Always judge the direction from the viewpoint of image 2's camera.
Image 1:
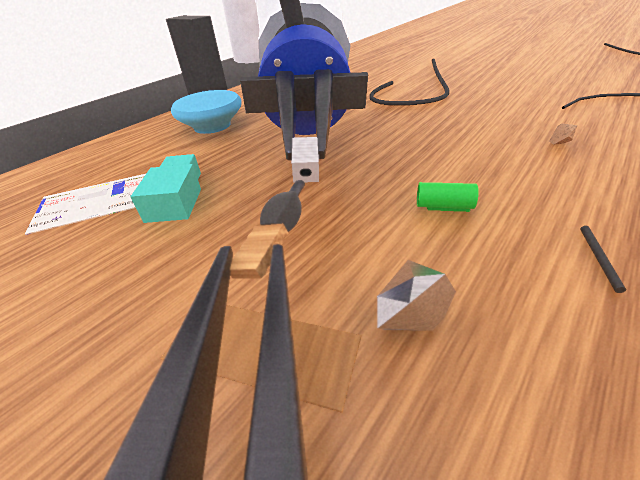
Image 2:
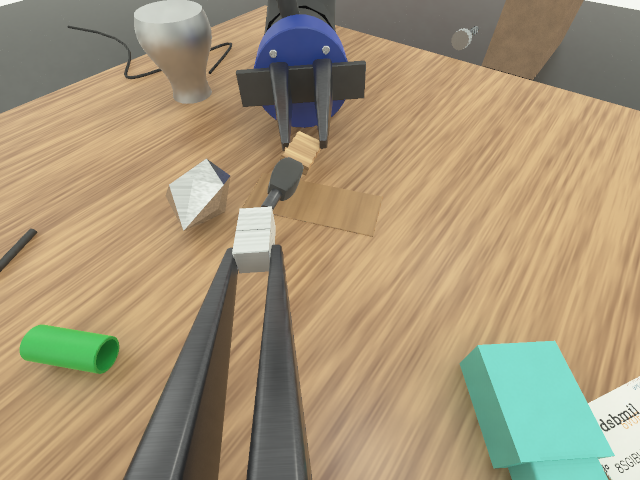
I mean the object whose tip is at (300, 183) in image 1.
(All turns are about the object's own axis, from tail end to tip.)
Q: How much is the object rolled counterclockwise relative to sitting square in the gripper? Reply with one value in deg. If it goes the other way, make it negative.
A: -20.7
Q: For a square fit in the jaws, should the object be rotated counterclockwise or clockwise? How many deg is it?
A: counterclockwise, 20.7°
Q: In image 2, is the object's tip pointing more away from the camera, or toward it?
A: toward
